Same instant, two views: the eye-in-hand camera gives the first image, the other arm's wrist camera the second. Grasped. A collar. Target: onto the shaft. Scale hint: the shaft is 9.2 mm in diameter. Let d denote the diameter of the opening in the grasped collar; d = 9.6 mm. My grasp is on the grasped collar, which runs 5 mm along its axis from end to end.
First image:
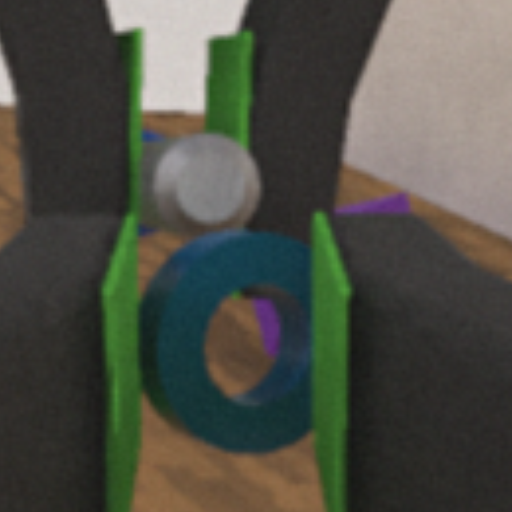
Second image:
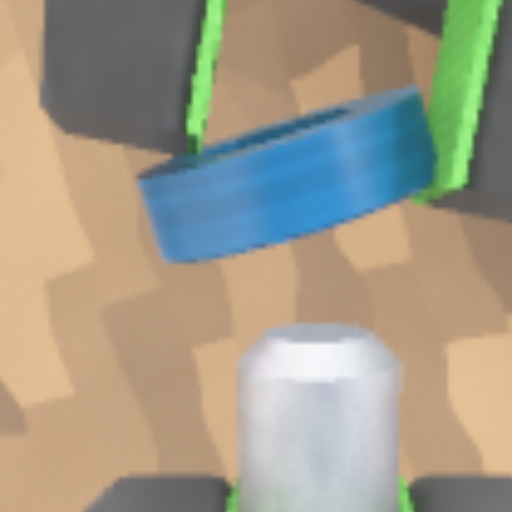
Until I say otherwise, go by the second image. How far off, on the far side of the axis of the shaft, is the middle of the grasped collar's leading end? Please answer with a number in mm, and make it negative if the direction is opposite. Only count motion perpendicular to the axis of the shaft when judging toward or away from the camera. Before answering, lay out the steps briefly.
Leading end at [301, 217], shaft at [317, 332]
Gap along the axis ≈ 4.7 mm
Pushed straight on, it lands at [302, 296]
Its miss has a component of 36.5 px to the far side
Scale that way ≈ 2.96 px/mm
Offset = 36.5 / 2.96 = 12.3 mm
Answer: +12.3
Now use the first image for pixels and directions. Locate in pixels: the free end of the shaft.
[210, 187]
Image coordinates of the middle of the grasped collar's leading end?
[229, 338]
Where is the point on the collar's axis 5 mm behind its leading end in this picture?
[258, 344]
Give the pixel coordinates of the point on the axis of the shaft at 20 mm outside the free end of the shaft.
[264, 190]
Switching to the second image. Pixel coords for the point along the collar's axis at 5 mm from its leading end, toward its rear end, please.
[277, 135]
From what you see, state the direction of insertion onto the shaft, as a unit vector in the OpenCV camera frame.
[0.01, 0.94, 0.34]
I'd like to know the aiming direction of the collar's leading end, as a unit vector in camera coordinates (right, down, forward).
[0.28, 0.90, 0.33]
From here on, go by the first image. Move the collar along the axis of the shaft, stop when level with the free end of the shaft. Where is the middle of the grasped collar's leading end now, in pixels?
[218, 331]
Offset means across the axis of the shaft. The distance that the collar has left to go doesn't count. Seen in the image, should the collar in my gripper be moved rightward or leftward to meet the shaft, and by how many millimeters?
Leftward, 0.6 mm
